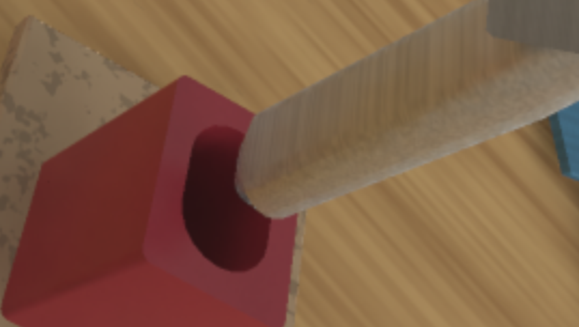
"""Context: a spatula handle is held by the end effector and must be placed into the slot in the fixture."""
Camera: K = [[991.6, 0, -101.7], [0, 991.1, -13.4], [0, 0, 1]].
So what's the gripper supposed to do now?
It's lined up and straight, so slide it straight in.
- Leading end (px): (252, 172)
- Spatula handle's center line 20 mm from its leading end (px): (362, 122)
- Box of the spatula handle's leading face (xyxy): [235, 141, 268, 204]
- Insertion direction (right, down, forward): [-0.37, 0.45, 0.81]
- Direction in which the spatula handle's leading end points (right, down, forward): [-0.37, 0.45, 0.81]
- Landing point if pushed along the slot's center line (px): (217, 188)
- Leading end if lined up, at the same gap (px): (264, 180)
